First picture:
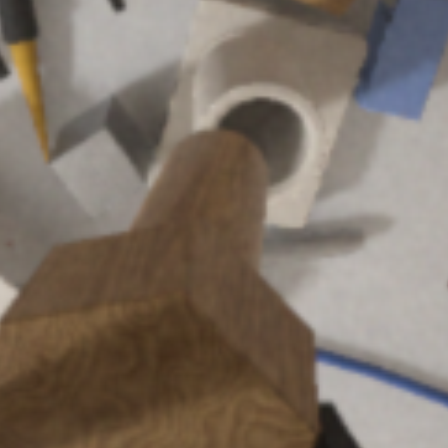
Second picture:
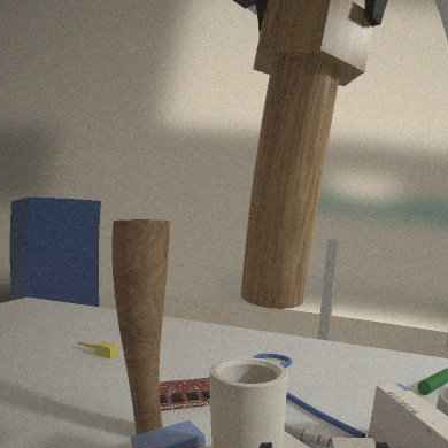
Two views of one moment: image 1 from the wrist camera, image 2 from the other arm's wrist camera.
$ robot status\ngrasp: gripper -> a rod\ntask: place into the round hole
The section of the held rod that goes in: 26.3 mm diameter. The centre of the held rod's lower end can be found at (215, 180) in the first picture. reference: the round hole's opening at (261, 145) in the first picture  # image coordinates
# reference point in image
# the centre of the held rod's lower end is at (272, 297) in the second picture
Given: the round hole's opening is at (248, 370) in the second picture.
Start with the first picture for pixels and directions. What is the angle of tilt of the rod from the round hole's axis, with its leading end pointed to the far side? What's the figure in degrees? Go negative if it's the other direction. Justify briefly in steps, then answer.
Leading end at (215, 180)
50 mm back along its center line: (194, 250)
If it were straight, that would be at (225, 275)
The difference has a component of 28.6 px to the near side
At about 4.66 px/mm, that's 28.6 / 4.66 = 6.1 mm
Its tail end leans asin(6.1 / 50) = 7° that way, so its leading end points to the far side
=> 7
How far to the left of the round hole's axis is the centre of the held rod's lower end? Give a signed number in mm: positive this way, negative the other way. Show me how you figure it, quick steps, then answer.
Leading end at (215, 180), round hole at (261, 145)
Gap along the axis ≈ 37.5 mm
Pushed straight in, it lands at (210, 131)
Its miss has a component of 47.3 px left
Scale that way ≈ 3.5 px/mm
Offset = 47.3 / 3.5 = 13.5 mm
=> 13.5
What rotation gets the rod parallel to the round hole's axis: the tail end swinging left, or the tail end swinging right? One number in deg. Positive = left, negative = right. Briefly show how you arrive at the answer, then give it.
Leading end at (215, 180)
50 mm back along its center line: (194, 250)
If it were straight, that would be at (225, 275)
The difference has a component of 26.2 px left
At about 5.12 px/mm, that's 26.2 / 5.12 = 5.1 mm
Its tail end leans asin(5.1 / 50) = 6° that way, so its leading end points right
=> -6
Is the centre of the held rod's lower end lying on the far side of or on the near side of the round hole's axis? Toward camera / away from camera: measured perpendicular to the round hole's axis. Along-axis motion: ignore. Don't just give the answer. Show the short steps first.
The first picture: leading end at (215, 180), round hole at (261, 145)
The second picture: leading end at (272, 297), round hole at (248, 370)
Let g be the gap along the axis, d the offset away from the first picture's camera, and s the offset to the right in the first picture
s ≈ -13.5 mm
In the first picture it looks 5.5 mm out along the axis: 0.35 g + 0.94 d + 0.07 s = 5.5
In the second picture it looks 30.4 mm out along the axis: 0.93 g + 0.32 d + 0.17 s = 30.4
Solving: g = 37.6 mm, d = -7.1 mm
=> Near side
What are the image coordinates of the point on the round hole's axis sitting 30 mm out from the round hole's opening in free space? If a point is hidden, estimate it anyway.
(271, 185)
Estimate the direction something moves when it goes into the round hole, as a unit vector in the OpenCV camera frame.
[0.05, -0.33, 0.94]
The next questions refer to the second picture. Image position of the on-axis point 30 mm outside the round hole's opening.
(251, 308)
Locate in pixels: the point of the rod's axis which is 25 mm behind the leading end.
(279, 238)
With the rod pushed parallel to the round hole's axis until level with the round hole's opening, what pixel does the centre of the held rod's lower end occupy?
(267, 381)
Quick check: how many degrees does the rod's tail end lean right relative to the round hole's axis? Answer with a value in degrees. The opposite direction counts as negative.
2
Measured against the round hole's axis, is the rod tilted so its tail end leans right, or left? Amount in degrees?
Right, 2 degrees
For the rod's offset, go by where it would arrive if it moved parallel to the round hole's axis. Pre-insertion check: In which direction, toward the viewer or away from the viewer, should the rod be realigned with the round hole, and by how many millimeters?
Away from the viewer, 12.3 mm
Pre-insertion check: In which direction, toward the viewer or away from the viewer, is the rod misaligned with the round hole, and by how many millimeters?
Toward the viewer, 12.3 mm
